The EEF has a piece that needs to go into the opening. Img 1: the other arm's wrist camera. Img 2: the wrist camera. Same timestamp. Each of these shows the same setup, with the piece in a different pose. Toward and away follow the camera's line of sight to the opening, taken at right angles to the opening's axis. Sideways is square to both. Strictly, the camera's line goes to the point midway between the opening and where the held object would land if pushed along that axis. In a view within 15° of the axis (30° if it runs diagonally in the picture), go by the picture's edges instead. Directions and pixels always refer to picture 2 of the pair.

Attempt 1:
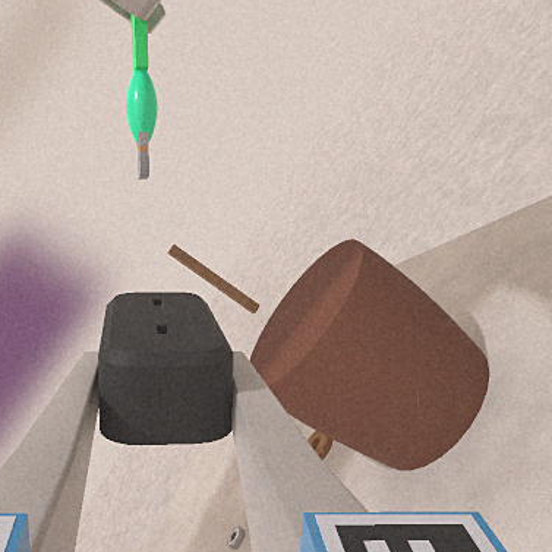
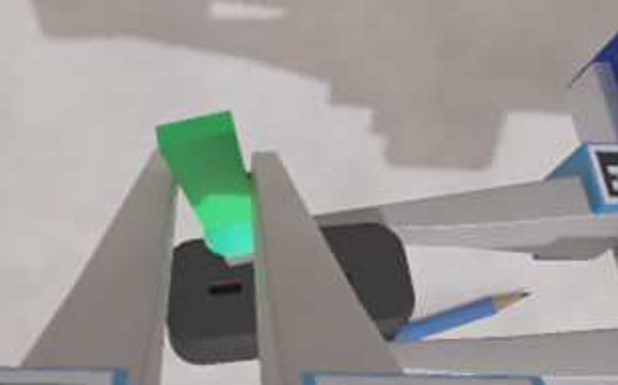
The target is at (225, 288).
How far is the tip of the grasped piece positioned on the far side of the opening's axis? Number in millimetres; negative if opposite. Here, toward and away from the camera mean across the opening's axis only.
-3
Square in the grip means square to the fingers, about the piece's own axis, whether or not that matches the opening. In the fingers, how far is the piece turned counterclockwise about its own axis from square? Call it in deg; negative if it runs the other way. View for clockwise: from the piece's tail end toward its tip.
10.9
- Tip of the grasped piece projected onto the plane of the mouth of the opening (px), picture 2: (239, 301)
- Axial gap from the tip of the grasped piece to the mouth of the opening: 29 mm

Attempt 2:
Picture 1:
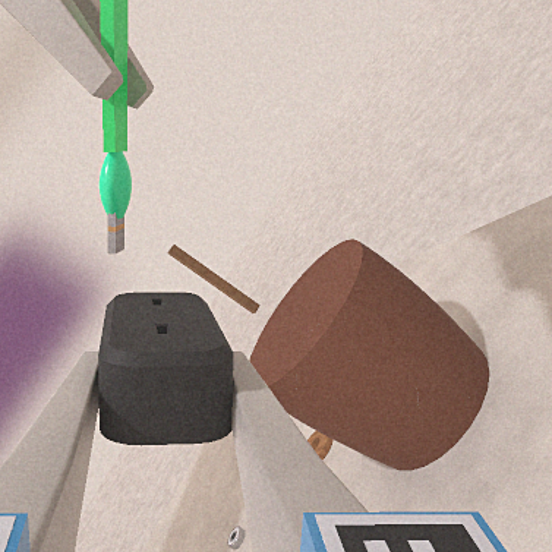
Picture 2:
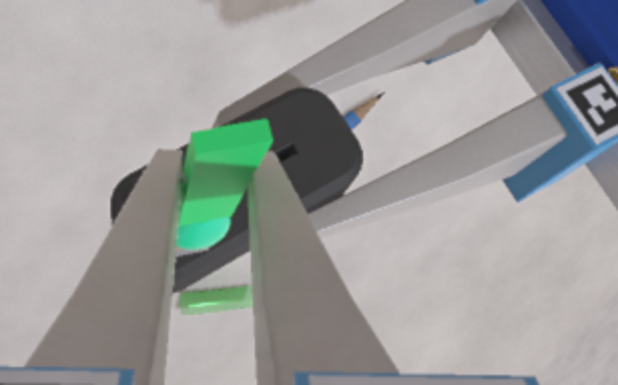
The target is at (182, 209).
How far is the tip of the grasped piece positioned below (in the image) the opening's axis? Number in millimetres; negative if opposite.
10
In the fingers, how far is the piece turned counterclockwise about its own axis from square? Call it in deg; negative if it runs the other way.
14.3
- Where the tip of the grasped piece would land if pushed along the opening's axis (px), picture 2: (186, 261)
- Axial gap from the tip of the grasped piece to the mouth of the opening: 11 mm

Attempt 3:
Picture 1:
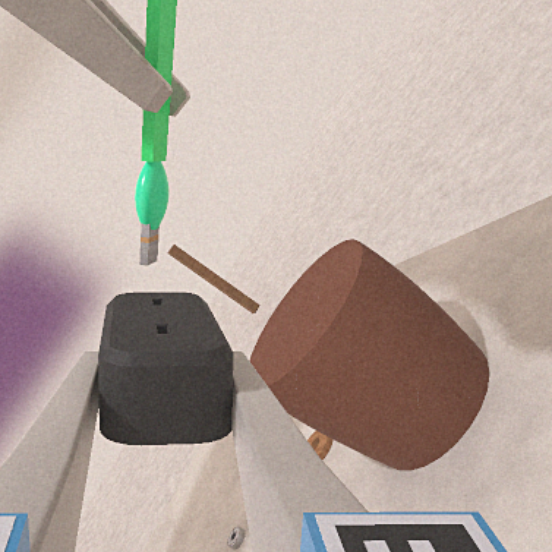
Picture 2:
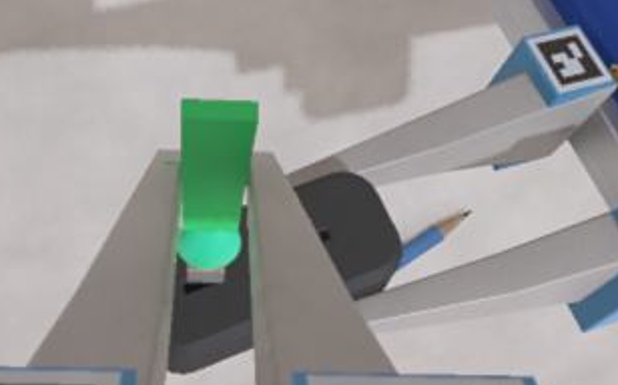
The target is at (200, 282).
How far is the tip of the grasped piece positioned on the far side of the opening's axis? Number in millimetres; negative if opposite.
-2
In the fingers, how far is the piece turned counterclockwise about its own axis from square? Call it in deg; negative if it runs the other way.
0.0
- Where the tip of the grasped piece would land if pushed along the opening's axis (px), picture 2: (204, 292)
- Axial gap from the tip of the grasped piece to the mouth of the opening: 9 mm

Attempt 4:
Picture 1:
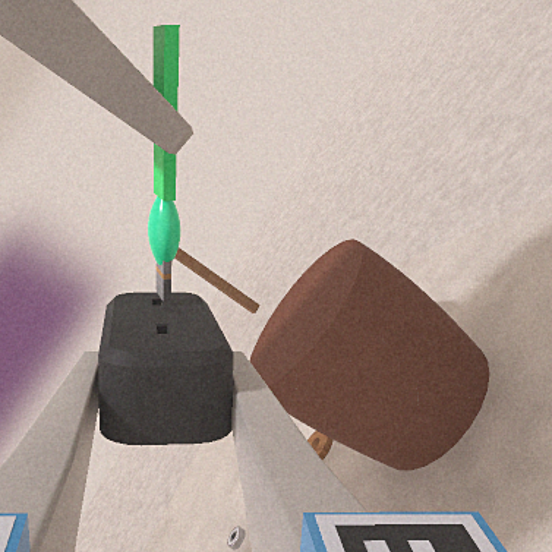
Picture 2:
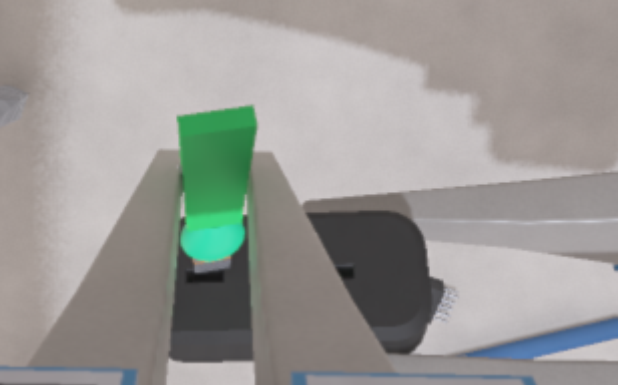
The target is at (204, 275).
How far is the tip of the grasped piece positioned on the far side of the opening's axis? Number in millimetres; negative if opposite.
1
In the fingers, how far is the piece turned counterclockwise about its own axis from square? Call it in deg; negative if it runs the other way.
11.1
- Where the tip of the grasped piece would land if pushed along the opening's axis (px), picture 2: (212, 268)
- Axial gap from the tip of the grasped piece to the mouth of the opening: 2 mm

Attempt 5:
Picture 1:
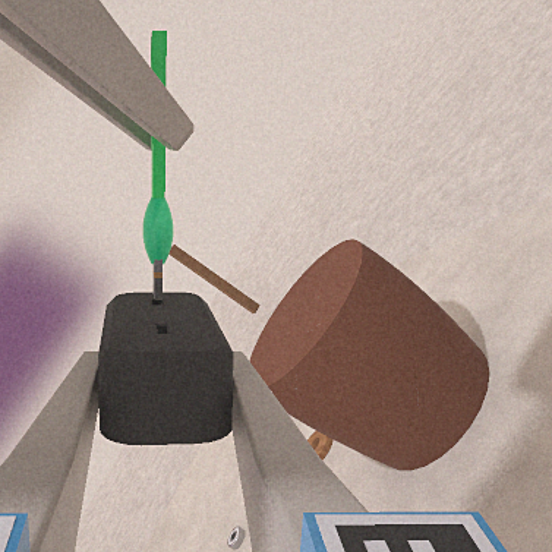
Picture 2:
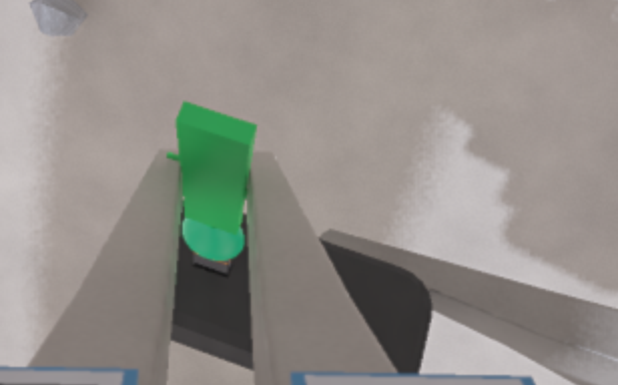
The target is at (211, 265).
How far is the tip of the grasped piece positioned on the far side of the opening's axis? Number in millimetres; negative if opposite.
0
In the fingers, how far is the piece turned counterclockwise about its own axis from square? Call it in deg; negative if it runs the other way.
-18.6
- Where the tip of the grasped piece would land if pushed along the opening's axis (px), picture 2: (212, 265)
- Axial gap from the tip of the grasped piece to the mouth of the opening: 1 mm
